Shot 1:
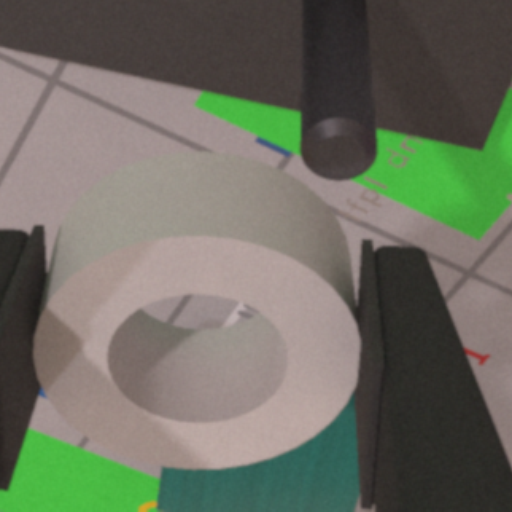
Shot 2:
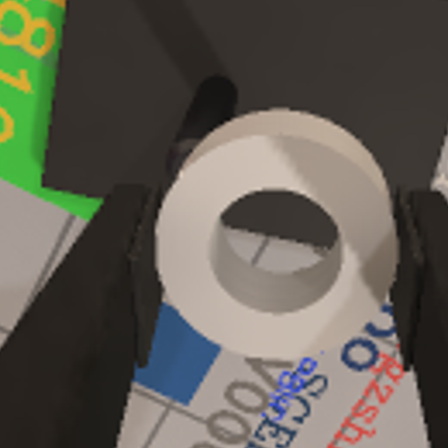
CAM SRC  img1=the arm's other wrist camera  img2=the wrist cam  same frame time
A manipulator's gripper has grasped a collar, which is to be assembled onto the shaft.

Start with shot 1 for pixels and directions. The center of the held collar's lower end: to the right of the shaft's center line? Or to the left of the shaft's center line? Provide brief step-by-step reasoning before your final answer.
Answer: Leading end at (201, 269), shaft at (339, 157)
Gap along the axis ≈ 22.0 mm
Pushed straight on, it lands at (216, 151)
Its miss has a component of 123.0 px left
Scale that way ≈ 7.74 px/mm
Offset = 123.0 / 7.74 = 15.9 mm
Answer: Left
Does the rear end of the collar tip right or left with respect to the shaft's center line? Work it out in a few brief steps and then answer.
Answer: Leading end at (201, 269)
10 mm back along its center line: (199, 336)
If it were straight, that would be at (193, 336)
The difference has a component of 5.2 px right
At about 9.49 px/mm, that's 5.2 / 9.49 = 0.5 mm
Its rear end leans asin(0.5 / 10) = 3° that way, so its leading end points left
Answer: Right
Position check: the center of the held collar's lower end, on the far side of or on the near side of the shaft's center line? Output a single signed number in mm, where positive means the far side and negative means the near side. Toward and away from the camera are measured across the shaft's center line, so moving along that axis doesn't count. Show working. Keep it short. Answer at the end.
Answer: Shot 1: leading end at (201, 269), shaft at (339, 157)
Shot 2: leading end at (281, 217), shaft at (192, 169)
Let g be the gap along the axis, d the offset away from shot 1's camera, and s the offset to the right in shot 1
s ≈ -15.9 mm
In shot 1 it looks 12.2 mm out along the axis: 0.61 g + 0.79 d + 0.07 s = 12.2
In shot 2 it looks 2.5 mm out along the axis: 0.33 g - 0.9 d + 0.3 s = 2.5
Solving: g = 21.9 mm, d = -0.1 mm
Answer: -0.1
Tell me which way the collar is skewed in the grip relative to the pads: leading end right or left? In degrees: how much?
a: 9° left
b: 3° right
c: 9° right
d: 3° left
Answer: d
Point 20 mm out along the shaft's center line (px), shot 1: (342, 264)
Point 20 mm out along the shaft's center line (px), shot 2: (178, 209)
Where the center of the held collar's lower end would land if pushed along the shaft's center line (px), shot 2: (281, 172)
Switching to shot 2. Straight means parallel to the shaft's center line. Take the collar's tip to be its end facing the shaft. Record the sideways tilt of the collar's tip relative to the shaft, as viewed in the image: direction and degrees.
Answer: Right, 3°
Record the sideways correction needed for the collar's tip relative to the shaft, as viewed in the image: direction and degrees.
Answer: Left, 3°
